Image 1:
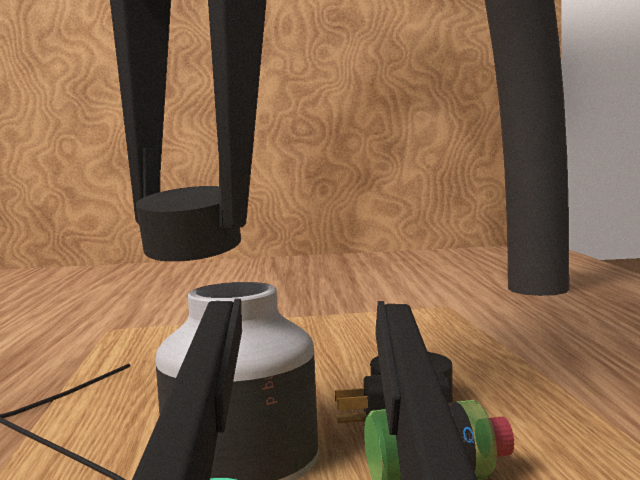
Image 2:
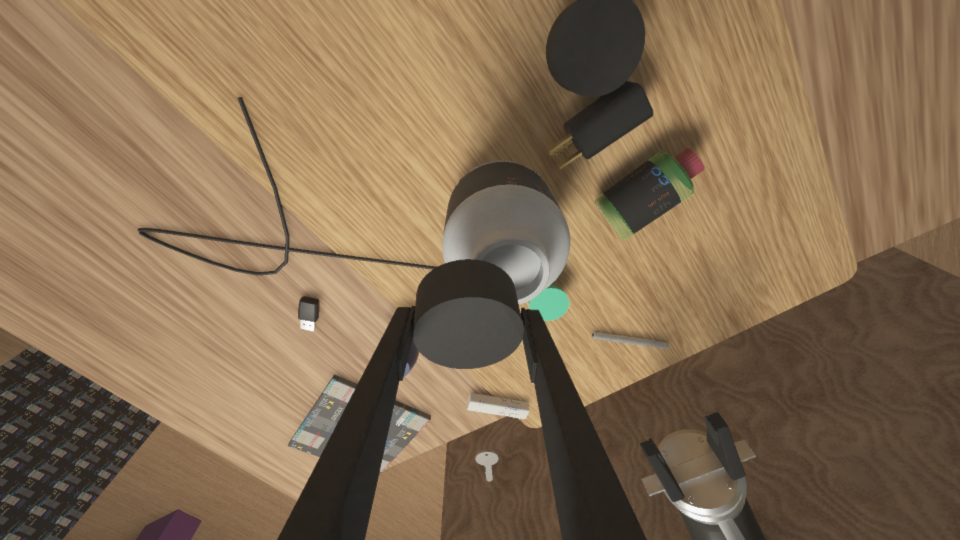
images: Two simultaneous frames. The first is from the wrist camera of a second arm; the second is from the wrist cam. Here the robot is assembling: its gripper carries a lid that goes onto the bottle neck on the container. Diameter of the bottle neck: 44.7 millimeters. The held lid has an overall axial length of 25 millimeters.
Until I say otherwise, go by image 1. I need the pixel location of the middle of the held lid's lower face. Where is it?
(193, 245)
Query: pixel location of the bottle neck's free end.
(232, 290)
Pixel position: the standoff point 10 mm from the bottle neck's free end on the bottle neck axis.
(231, 270)
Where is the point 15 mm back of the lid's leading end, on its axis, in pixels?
(189, 217)
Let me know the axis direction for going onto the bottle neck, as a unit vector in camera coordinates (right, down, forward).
[0.04, 0.99, 0.13]
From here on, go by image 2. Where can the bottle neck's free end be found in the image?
(510, 274)
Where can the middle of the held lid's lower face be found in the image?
(466, 297)
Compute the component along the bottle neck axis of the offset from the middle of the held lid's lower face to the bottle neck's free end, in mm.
22
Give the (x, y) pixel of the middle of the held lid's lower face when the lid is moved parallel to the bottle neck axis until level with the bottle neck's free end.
(466, 274)
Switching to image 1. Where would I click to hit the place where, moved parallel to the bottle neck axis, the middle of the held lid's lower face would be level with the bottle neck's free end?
(195, 286)
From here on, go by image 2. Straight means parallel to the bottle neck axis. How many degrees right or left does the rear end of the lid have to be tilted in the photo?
3° left.
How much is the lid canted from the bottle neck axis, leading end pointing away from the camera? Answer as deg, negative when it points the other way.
-10
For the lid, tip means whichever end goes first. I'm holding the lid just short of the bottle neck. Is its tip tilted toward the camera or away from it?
Toward the camera.
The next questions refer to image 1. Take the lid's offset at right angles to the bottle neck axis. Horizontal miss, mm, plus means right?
-18 mm
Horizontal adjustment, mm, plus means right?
18 mm
